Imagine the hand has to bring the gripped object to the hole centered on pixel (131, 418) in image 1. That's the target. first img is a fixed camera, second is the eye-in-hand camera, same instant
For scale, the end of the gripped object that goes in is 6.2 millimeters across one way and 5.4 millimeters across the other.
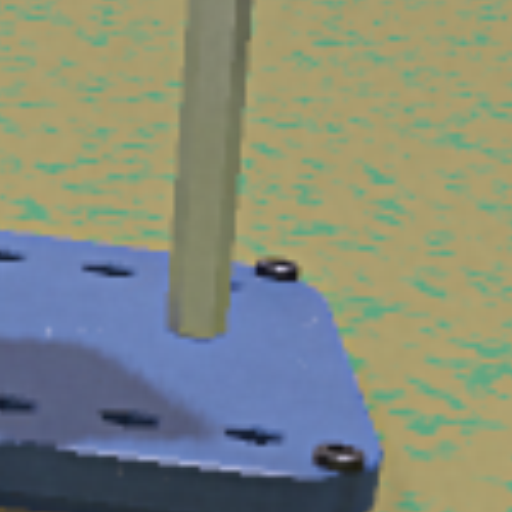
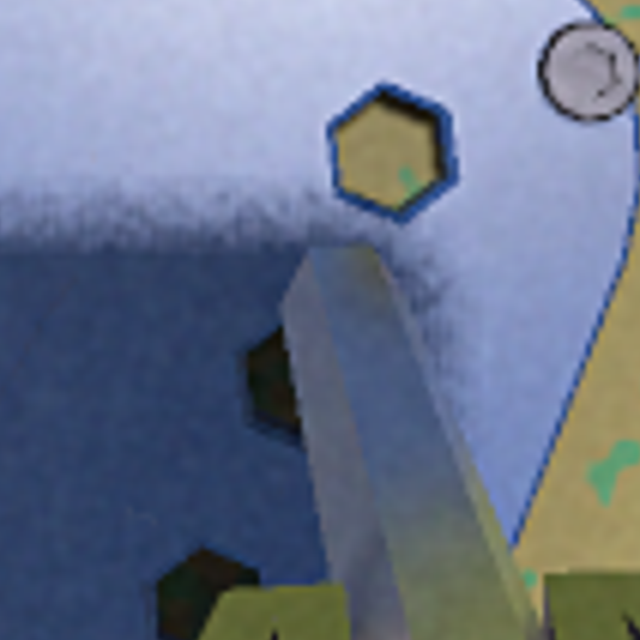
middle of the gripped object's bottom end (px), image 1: (196, 332)
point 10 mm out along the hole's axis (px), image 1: (144, 320)
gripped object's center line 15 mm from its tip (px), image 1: (206, 183)
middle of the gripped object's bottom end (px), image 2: (343, 300)
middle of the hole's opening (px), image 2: (302, 380)
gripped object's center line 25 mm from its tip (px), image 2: (377, 415)
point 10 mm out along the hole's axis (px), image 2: (308, 407)
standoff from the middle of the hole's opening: 9.4 mm
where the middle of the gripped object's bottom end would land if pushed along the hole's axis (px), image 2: (335, 281)
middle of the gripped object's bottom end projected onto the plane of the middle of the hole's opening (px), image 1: (183, 424)

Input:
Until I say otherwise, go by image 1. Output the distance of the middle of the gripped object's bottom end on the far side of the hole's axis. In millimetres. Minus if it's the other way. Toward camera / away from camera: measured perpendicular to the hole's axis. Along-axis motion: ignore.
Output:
+0.7

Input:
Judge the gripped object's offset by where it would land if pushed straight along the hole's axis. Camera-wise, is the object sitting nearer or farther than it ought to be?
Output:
farther

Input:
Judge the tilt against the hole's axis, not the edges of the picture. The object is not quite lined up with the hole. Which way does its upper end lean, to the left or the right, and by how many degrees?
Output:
To the left, 4°

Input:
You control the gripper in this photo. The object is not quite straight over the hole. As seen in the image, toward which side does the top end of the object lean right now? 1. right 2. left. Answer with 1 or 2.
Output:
2

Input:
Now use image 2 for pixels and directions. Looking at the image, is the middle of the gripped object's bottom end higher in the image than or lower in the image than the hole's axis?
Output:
higher

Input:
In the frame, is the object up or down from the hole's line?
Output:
It's up from the line in the frame.
